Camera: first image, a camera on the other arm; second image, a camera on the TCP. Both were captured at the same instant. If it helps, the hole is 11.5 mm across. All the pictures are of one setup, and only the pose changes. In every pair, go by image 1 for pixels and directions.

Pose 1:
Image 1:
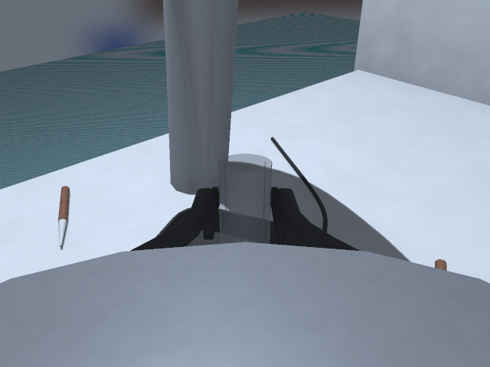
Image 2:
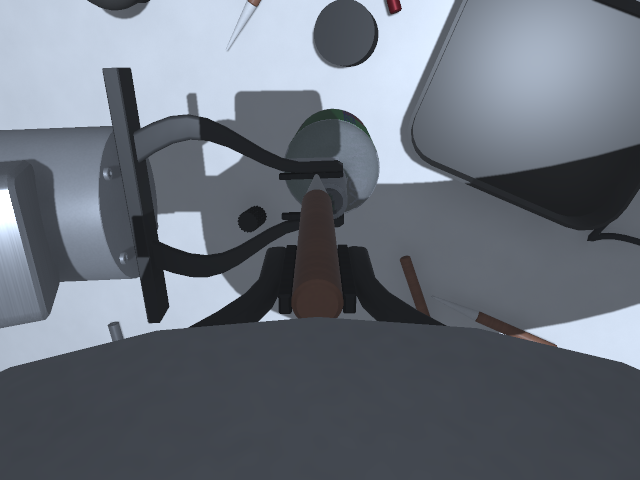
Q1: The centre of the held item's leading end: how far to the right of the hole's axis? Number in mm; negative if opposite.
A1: -10.9
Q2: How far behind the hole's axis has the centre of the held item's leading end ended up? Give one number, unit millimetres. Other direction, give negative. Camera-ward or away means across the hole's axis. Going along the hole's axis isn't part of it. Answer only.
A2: -4.0
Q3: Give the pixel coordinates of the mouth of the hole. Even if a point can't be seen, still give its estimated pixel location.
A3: [245, 162]

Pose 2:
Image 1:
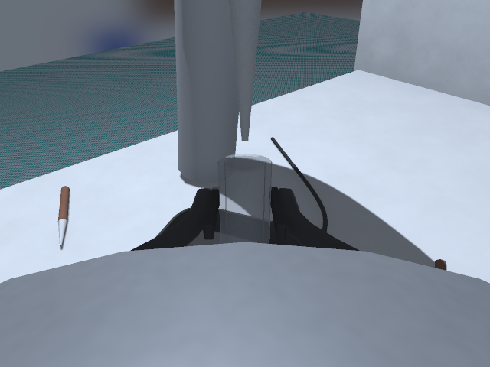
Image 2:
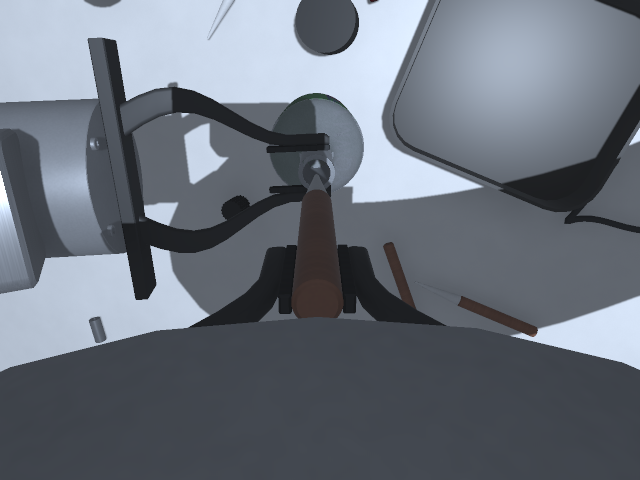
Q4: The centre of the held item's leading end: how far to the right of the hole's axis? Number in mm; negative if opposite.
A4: 0.0
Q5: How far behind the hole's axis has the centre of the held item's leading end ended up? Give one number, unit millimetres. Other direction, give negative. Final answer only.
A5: 0.0
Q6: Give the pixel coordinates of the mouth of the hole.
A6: [245, 162]

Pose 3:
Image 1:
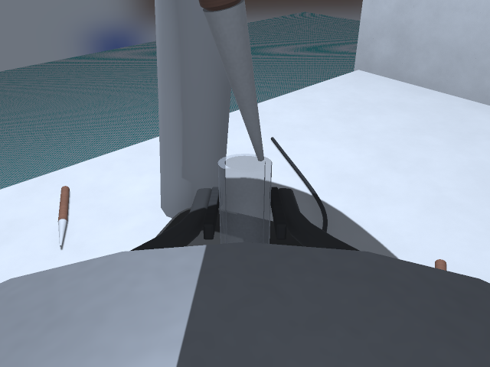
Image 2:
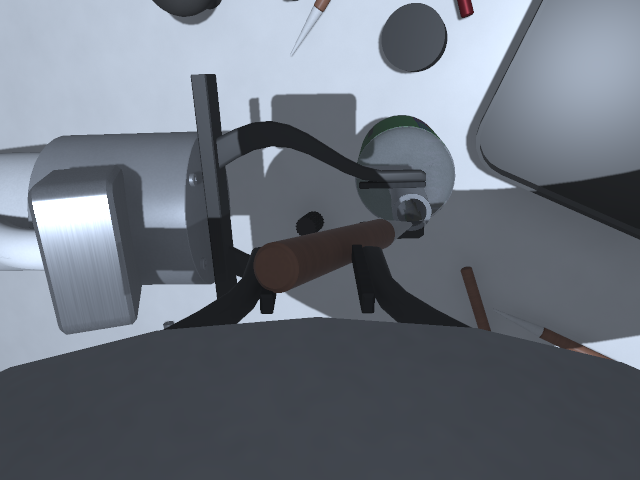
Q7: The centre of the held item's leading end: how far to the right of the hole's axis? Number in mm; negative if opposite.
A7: 4.5
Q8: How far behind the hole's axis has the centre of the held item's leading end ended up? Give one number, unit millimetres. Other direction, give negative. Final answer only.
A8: -0.5
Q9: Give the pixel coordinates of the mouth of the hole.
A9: [245, 162]

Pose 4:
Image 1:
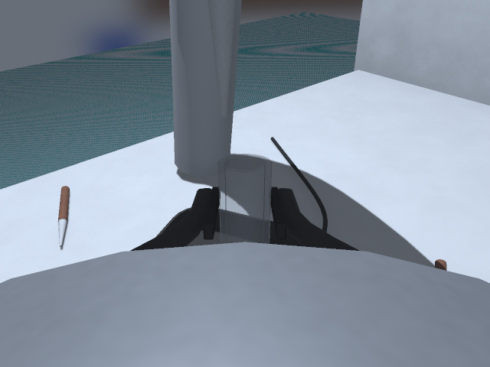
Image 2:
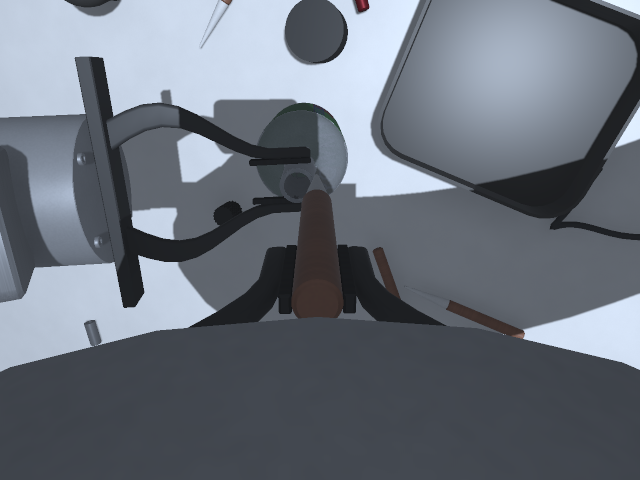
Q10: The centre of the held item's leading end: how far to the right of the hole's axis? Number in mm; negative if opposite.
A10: -5.9
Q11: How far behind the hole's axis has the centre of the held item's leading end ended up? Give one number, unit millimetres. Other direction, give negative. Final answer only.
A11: 8.6
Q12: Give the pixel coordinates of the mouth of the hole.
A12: [245, 162]

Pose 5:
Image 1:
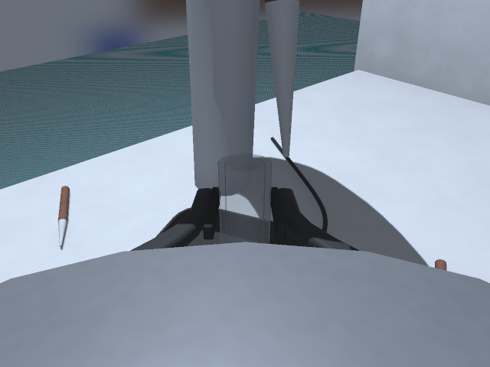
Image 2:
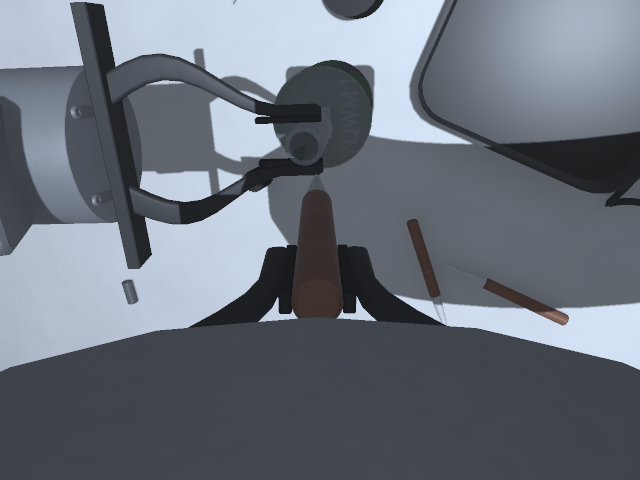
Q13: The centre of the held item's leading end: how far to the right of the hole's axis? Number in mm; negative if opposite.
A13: 11.7
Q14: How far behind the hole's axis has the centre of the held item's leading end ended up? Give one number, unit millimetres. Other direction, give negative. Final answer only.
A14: 5.2
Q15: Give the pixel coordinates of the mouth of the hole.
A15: [245, 162]
